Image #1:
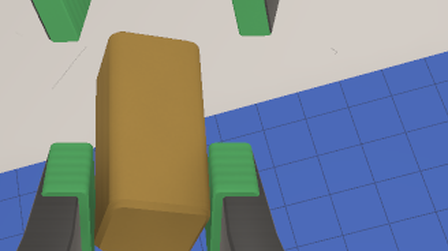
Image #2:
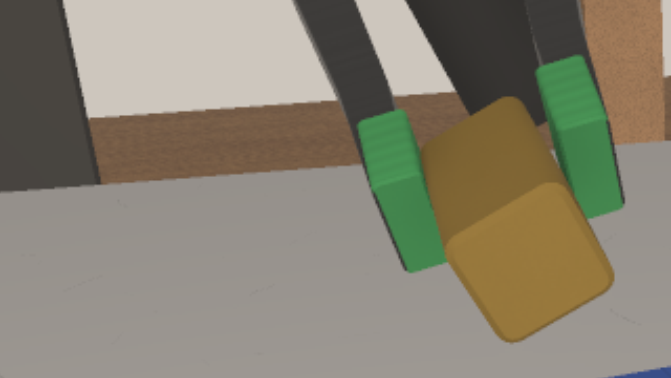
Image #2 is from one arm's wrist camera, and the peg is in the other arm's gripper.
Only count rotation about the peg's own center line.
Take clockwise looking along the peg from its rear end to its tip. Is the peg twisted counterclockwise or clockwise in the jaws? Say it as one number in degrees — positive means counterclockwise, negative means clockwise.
-14
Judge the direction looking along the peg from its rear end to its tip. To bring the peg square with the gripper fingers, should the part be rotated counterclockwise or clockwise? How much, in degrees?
14° counterclockwise
